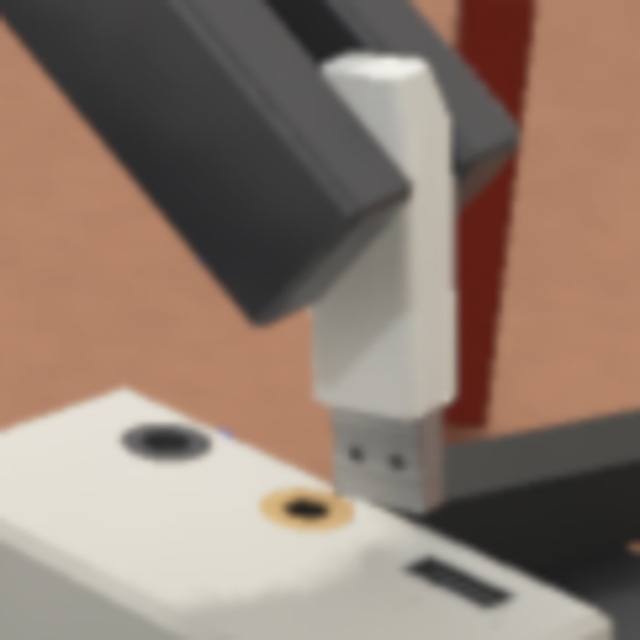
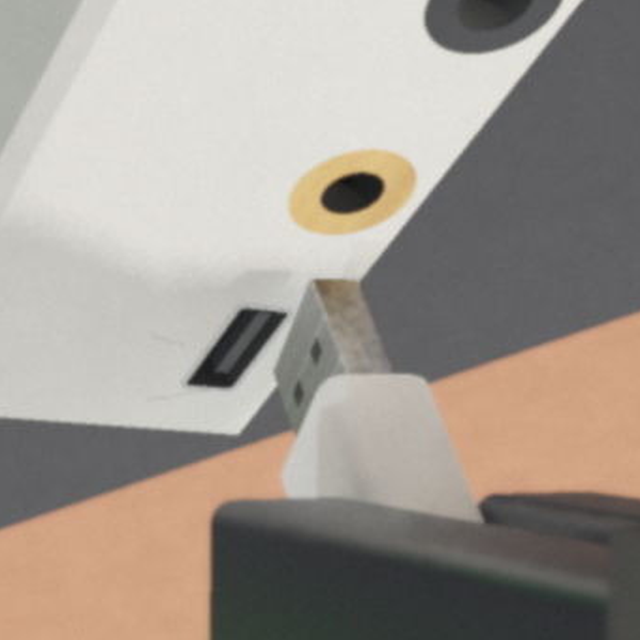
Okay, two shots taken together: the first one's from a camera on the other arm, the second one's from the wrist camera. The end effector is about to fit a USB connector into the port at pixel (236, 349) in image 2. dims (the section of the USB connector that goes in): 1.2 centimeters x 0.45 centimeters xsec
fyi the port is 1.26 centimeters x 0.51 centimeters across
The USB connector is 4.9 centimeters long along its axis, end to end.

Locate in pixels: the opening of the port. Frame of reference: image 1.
(458, 582)
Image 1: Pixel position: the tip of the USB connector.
(388, 498)
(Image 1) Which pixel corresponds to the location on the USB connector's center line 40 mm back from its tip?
(376, 153)
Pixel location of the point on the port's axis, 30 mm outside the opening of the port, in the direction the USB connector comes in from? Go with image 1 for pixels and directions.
(487, 334)
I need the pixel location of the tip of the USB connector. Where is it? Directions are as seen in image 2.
(313, 325)
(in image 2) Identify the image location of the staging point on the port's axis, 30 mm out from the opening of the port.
(309, 632)
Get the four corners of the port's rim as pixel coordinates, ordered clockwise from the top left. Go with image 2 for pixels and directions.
(241, 306), (290, 312), (231, 389), (184, 384)
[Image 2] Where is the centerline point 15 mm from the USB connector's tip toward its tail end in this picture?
(361, 454)
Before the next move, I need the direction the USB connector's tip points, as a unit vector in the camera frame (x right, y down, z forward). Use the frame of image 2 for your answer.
[-0.25, -0.77, 0.59]
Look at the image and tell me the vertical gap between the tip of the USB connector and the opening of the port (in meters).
0.0056 m
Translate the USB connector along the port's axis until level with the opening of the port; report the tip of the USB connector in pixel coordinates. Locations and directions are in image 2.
(299, 274)
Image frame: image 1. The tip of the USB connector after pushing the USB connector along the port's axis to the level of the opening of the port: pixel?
(384, 542)
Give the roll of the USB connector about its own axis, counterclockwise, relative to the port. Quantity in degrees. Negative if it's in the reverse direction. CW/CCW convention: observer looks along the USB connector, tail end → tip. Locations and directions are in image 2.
+9
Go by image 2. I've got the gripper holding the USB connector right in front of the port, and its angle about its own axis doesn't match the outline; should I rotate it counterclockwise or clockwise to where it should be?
Rotate it 9° clockwise.
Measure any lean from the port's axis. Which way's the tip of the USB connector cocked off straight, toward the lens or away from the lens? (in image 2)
Away
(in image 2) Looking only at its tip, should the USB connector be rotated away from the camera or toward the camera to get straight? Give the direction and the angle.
Toward the camera, 7°
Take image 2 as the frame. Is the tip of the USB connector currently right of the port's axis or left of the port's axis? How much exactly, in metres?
Right, 0.0074 m
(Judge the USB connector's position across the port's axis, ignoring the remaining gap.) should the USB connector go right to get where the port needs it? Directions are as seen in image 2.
no
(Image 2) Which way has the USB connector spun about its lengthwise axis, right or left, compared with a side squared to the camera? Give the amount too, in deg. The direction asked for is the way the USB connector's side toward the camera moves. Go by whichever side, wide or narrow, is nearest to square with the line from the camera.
Right, 31 deg
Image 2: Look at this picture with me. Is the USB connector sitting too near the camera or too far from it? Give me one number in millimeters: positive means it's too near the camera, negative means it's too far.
+9.1 mm
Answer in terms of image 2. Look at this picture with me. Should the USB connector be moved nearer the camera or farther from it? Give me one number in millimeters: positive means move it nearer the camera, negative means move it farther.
-9.1 mm
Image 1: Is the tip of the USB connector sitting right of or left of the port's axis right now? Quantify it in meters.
Left, 0.0088 m
